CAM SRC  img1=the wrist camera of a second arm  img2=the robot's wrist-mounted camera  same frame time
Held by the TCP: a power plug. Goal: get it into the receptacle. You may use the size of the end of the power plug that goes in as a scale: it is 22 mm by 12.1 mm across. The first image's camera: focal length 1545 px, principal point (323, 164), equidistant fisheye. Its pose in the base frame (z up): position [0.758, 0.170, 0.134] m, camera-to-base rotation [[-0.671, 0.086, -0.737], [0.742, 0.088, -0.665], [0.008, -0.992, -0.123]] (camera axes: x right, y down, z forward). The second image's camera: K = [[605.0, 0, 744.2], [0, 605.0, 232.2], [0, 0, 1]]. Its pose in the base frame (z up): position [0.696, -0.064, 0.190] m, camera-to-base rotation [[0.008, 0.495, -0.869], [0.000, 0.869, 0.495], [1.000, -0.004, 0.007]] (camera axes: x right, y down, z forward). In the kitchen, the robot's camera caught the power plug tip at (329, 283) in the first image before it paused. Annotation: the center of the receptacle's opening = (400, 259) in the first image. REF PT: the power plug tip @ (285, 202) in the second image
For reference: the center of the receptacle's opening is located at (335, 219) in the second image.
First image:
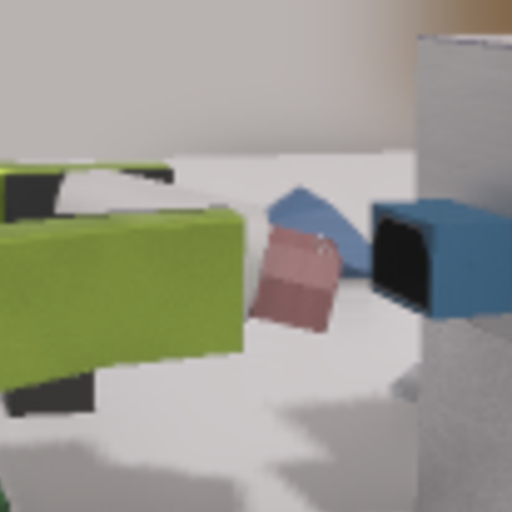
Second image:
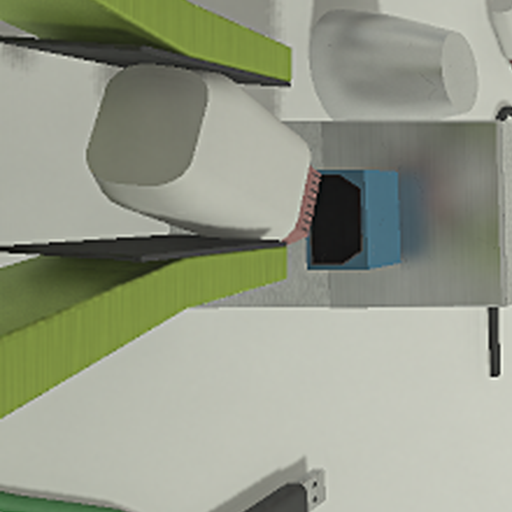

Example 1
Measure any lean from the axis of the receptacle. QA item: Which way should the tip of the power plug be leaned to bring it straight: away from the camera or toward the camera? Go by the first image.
The tip should be leaned 14° away from the camera.
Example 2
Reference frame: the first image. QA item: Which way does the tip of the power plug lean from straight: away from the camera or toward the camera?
The tip leans 14° toward the camera.
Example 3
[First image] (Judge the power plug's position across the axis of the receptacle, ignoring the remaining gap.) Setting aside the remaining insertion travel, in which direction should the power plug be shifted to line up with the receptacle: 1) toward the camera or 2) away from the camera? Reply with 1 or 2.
1
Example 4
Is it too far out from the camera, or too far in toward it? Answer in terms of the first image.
Too far out from the camera, 5.4 mm.
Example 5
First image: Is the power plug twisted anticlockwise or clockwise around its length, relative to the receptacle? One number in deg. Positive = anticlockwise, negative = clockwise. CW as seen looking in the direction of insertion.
-4
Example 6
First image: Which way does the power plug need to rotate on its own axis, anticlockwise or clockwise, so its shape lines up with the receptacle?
Anticlockwise
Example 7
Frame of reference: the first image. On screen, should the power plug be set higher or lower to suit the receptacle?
higher
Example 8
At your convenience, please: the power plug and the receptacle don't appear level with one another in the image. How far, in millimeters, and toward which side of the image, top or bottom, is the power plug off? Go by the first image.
Toward the bottom, 3.2 mm
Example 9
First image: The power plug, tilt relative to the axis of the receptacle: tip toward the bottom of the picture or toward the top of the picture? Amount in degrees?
Down, 17°
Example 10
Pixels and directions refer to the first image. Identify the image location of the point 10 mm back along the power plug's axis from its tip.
(271, 269)
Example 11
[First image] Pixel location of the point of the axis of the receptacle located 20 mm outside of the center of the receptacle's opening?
(288, 266)
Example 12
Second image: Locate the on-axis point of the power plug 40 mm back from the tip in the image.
(176, 139)
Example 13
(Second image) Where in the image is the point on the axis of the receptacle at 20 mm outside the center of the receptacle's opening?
(275, 223)
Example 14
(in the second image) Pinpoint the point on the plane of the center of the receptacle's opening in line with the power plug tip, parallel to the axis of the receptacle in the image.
(317, 202)
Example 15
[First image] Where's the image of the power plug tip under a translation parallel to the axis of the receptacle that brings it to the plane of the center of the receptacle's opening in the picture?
(388, 279)
